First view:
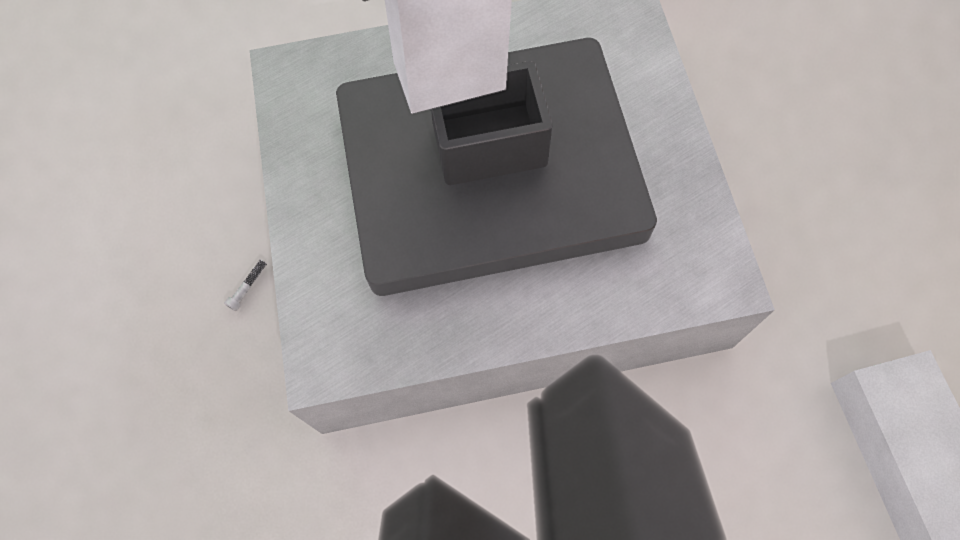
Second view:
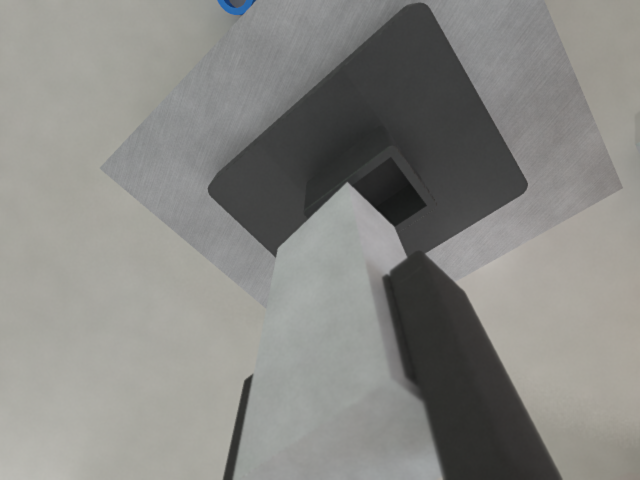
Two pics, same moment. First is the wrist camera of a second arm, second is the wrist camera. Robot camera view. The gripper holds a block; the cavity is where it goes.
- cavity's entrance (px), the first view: x=488, y=103
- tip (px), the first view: x=449, y=75
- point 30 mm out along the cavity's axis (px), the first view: x=487, y=56
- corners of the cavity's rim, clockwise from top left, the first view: x=435, y=85, x=527, y=68, x=542, y=122, x=447, y=140
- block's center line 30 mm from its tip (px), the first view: x=446, y=20
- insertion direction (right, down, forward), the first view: [0.03, 0.37, 0.93]
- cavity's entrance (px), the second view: x=369, y=209
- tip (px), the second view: x=335, y=237
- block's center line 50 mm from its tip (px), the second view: x=343, y=325
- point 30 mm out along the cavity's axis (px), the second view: x=379, y=248
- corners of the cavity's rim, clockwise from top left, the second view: x=313, y=213, x=390, y=156, x=427, y=205, x=351, y=255
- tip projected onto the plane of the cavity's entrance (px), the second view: x=334, y=219
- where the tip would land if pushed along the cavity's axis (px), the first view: x=451, y=98
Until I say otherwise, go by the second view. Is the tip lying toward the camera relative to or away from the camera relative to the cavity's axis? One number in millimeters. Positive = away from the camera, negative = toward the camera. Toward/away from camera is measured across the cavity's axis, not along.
+1.9
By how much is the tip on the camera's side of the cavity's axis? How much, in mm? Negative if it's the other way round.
-1.9
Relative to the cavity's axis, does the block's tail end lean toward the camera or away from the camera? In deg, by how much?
toward, 3.0°
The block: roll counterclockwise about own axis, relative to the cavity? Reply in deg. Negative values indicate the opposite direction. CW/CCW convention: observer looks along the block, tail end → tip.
+6.4
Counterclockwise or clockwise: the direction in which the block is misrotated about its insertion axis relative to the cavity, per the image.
counterclockwise
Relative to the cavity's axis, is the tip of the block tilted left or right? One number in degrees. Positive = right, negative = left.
-1.3
